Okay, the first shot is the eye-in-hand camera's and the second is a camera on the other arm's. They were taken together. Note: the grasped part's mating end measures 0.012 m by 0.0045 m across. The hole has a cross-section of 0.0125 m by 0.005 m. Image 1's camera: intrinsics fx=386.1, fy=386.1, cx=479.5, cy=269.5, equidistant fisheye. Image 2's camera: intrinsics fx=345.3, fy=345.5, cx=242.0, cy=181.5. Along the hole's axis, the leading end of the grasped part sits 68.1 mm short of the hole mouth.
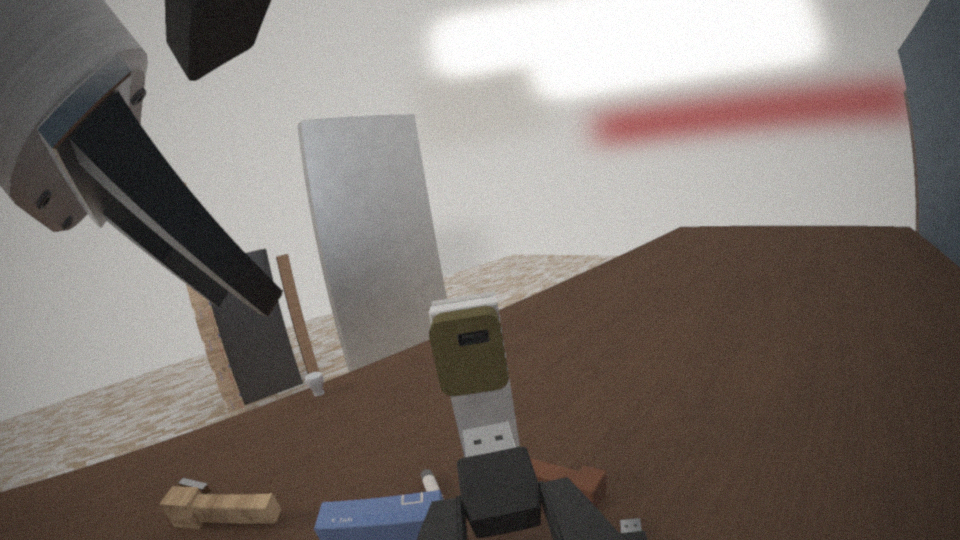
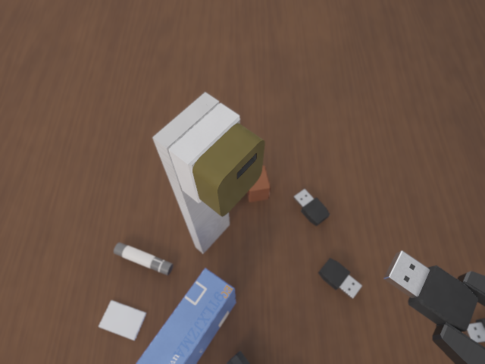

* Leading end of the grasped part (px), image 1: (486, 431)
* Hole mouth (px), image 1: (473, 337)
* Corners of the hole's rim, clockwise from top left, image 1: (457, 334), (487, 330), (489, 341), (459, 345)
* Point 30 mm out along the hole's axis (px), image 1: (473, 368)
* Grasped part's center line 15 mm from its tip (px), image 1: (495, 472)
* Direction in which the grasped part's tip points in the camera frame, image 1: [-0.13, -0.29, 0.95]
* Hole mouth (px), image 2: (246, 166)
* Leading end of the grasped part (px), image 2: (392, 264)
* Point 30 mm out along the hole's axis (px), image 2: (304, 207)
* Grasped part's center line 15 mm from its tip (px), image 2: (428, 289)
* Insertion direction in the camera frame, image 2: [-0.77, -0.57, 0.30]
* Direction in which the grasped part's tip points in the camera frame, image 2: [-0.81, -0.57, 0.15]
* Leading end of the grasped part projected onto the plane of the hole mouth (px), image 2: (250, 163)
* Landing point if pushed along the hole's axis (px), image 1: (480, 339)
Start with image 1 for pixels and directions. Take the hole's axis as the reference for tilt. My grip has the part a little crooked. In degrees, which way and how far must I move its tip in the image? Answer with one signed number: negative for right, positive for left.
-5.9°
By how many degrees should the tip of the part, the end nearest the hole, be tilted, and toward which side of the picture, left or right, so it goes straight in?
5.9° to the right
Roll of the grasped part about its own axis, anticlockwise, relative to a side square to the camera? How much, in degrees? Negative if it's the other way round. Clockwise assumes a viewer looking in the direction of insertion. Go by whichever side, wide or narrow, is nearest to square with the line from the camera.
-1.0
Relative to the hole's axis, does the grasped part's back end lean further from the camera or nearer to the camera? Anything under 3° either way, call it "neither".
Further
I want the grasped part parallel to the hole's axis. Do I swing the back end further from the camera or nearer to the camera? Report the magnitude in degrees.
7.0° nearer
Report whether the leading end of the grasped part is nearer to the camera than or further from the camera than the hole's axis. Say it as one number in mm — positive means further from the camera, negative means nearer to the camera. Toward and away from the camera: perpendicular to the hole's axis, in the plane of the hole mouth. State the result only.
0.8
